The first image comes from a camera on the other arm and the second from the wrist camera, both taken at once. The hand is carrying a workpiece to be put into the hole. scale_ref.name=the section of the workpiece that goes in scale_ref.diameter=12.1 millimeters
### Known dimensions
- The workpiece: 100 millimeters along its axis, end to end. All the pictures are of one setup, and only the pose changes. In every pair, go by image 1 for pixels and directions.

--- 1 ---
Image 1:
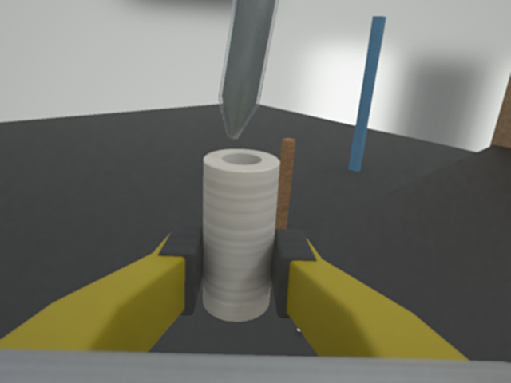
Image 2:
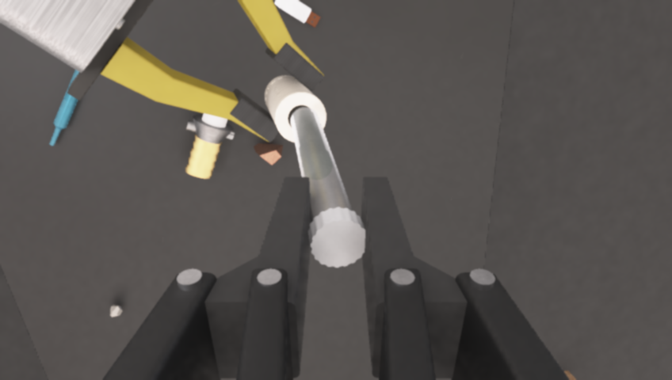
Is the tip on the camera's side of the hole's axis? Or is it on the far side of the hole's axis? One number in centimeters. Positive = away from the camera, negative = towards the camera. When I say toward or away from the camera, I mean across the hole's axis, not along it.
-0.36
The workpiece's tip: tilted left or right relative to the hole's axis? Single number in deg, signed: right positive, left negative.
-8
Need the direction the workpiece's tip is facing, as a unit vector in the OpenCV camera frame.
[-0.19, 0.92, 0.33]

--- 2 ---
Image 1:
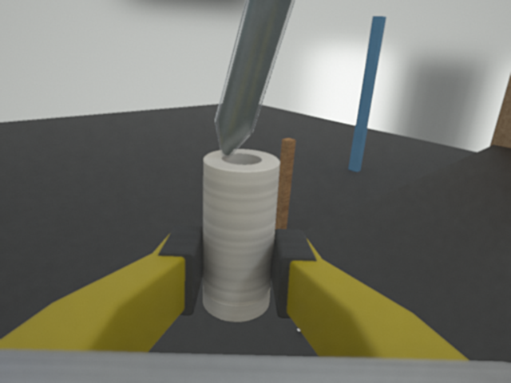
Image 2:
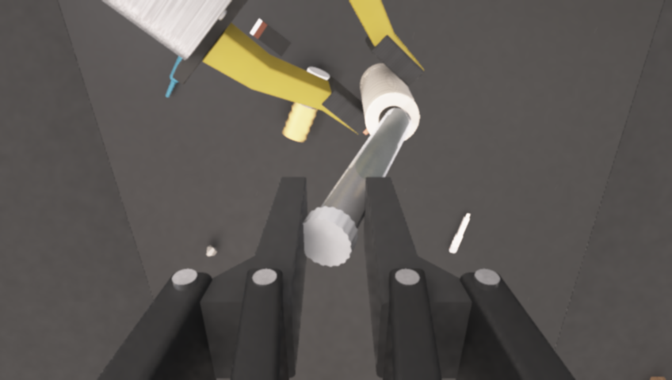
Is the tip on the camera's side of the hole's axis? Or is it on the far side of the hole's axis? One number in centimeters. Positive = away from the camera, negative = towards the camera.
0.11
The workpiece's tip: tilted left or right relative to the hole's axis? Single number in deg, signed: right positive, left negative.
-13
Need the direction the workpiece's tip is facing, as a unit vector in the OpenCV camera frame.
[-0.28, 0.79, 0.55]

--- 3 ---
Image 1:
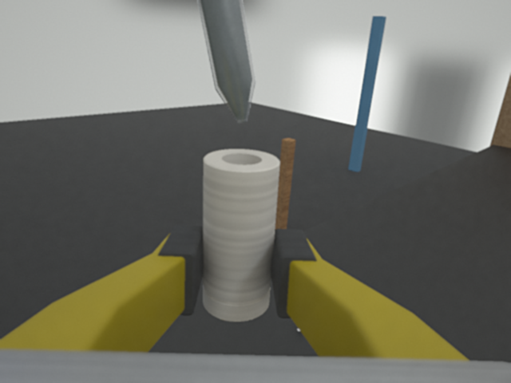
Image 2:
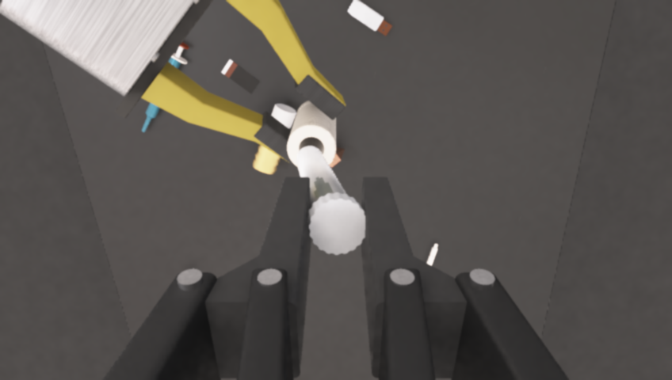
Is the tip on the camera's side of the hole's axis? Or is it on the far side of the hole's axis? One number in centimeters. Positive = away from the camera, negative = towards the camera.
-0.17
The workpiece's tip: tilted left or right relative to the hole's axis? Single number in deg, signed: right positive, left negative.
13
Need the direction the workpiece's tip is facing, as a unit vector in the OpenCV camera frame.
[0.17, 0.91, 0.37]

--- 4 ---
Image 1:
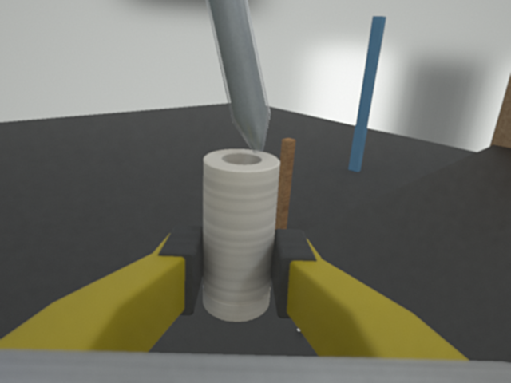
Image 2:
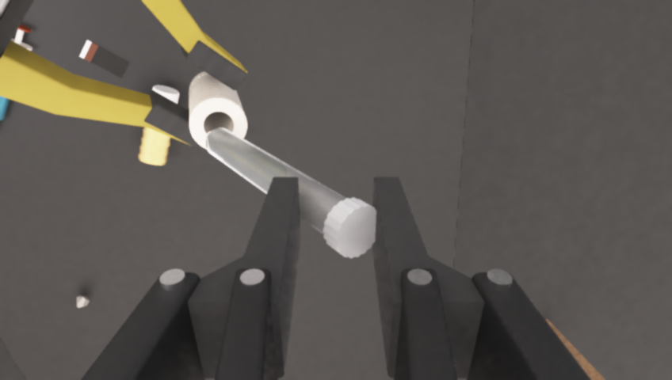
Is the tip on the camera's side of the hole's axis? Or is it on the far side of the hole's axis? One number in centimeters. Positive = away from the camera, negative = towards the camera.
-0.14
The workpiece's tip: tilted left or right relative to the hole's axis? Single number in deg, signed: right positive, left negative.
15
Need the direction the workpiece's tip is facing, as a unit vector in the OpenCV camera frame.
[0.21, 0.97, 0.12]
